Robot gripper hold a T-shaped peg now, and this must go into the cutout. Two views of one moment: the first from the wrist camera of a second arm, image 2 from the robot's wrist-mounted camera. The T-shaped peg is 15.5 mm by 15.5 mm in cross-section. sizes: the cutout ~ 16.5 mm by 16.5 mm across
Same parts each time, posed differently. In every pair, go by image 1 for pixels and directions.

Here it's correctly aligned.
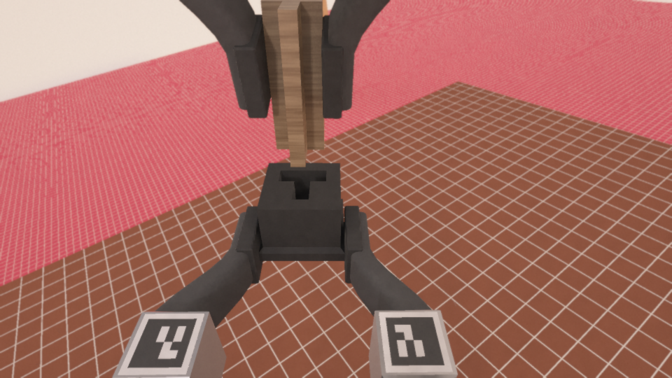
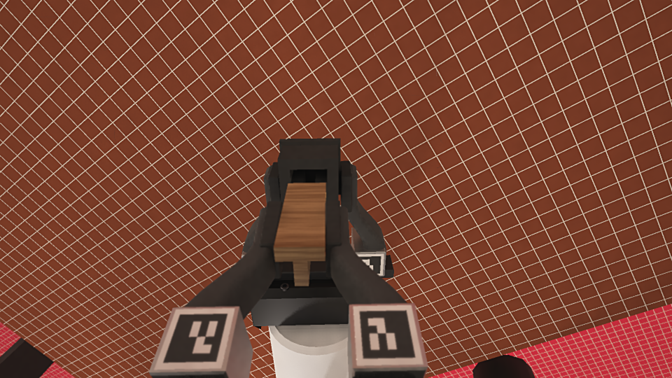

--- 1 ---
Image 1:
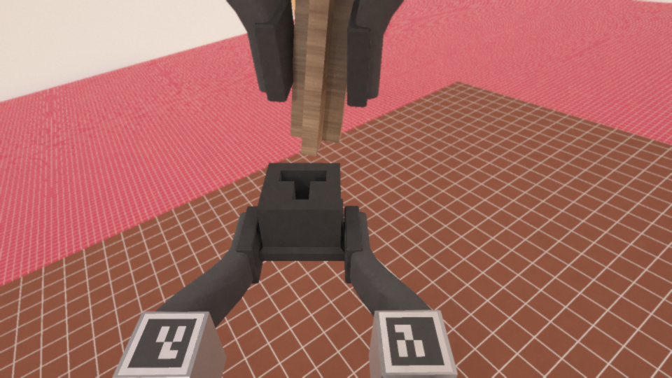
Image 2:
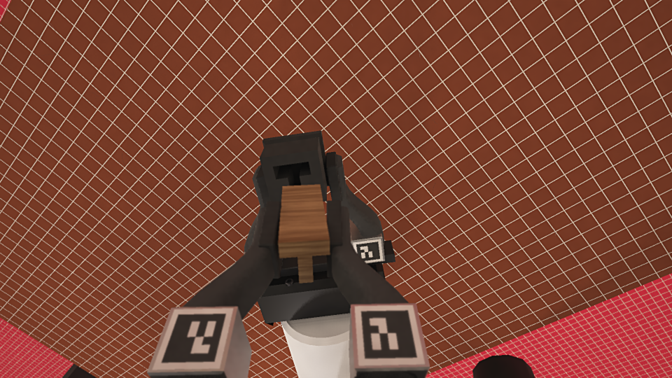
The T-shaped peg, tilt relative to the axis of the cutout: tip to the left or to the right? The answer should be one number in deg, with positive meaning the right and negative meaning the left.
-6
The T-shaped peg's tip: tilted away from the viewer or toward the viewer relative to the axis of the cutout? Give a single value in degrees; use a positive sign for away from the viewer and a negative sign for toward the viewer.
-3
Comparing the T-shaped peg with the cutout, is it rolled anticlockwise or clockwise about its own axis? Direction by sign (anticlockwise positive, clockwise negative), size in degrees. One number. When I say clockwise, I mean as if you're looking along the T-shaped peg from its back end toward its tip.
-8
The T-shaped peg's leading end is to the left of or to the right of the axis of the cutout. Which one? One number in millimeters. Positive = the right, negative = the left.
4.3
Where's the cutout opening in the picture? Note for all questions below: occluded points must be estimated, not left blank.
[301, 184]

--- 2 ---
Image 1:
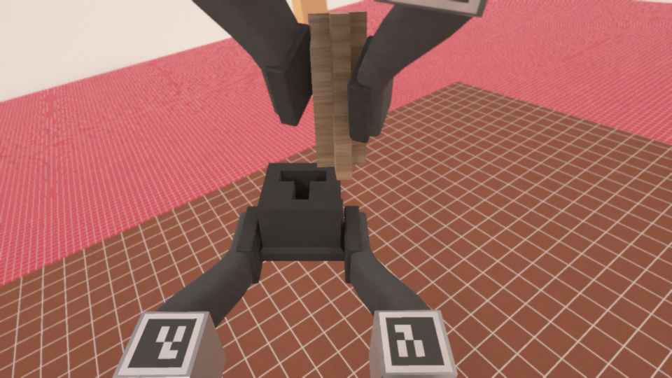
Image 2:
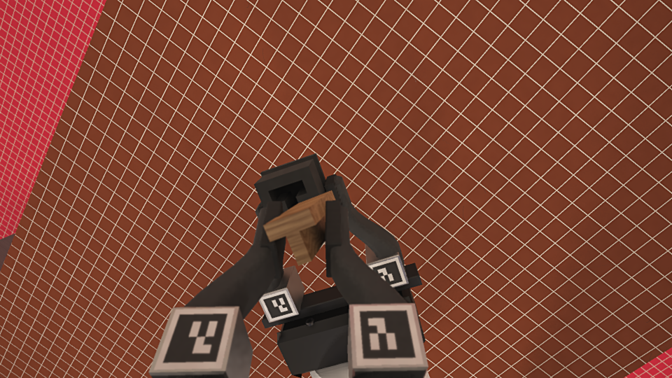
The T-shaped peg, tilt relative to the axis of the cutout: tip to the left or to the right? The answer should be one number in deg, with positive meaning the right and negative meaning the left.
2
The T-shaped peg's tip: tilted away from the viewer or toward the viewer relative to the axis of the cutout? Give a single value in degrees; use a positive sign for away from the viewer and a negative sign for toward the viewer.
-10
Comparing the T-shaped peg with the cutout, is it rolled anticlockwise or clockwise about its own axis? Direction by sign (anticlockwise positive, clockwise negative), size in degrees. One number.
4
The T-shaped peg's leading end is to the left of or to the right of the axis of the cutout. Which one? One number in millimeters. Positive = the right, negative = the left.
13.2
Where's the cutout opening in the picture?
[301, 184]
